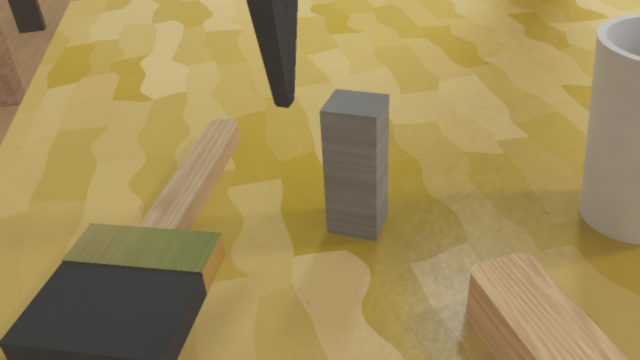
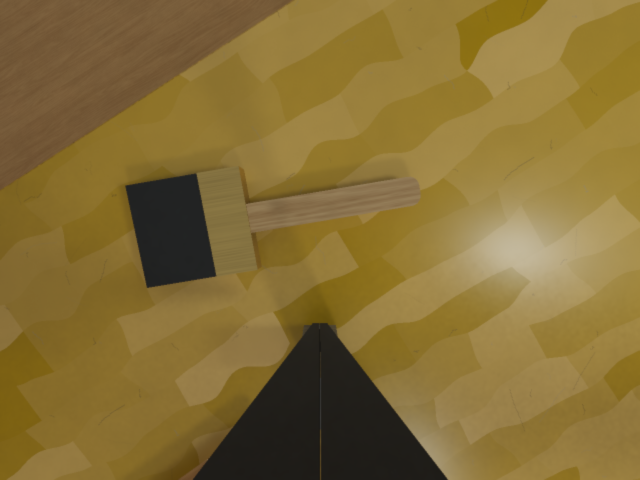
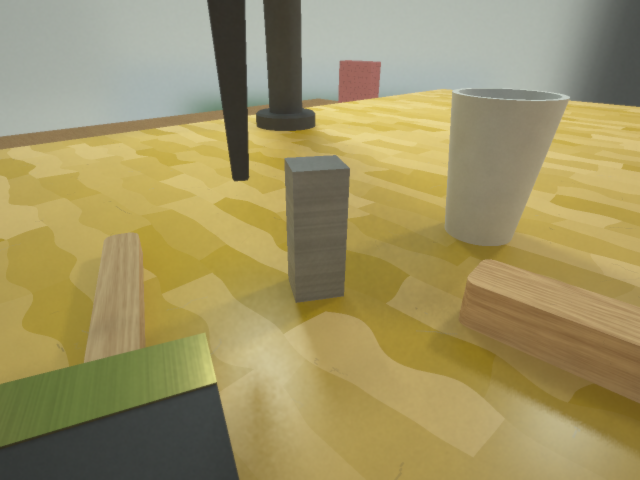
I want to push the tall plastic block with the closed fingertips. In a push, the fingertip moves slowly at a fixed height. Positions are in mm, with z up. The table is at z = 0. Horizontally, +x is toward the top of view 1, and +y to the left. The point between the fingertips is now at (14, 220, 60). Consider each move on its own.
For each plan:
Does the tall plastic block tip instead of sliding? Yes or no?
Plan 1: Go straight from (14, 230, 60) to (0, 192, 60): Yes
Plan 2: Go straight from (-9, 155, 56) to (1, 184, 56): Yes
